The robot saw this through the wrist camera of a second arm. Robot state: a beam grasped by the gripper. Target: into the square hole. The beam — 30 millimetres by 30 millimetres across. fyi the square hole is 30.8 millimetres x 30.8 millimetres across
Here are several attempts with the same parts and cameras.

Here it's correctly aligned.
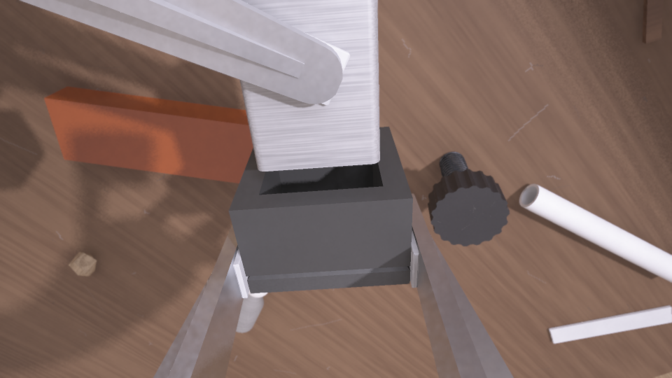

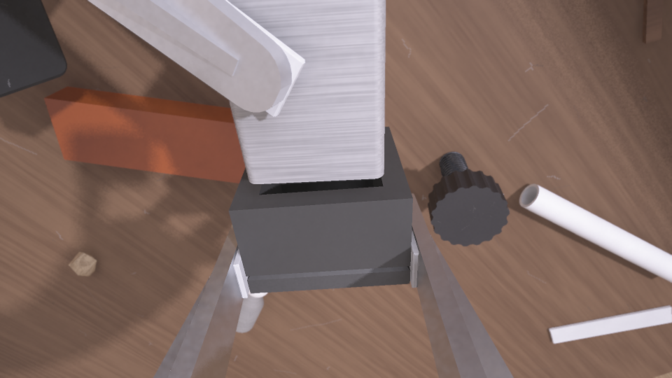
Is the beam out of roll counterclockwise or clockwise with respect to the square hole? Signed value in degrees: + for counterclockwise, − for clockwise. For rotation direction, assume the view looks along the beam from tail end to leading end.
-2
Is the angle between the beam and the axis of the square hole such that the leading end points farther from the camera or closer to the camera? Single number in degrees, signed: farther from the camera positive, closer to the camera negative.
6
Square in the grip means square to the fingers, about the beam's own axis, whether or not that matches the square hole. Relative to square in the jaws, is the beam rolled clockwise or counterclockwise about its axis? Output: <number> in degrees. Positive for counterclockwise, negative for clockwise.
22
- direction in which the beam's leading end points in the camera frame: [0.07, 0.79, 0.61]

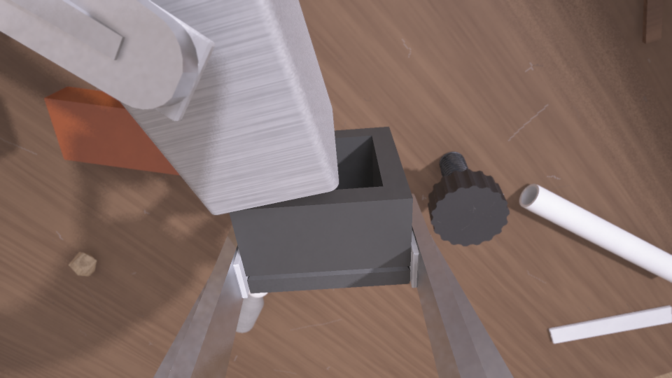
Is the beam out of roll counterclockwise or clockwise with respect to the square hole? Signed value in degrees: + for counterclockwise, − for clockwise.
0
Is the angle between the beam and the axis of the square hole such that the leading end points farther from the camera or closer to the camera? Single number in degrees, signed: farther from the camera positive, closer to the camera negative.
17
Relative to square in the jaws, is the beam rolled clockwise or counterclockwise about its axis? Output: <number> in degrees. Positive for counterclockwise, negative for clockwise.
6
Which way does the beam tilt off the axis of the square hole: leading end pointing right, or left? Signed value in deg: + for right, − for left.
12
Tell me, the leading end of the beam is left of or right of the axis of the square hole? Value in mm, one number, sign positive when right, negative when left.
-11.8
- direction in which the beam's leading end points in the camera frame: [0.24, 0.62, 0.75]
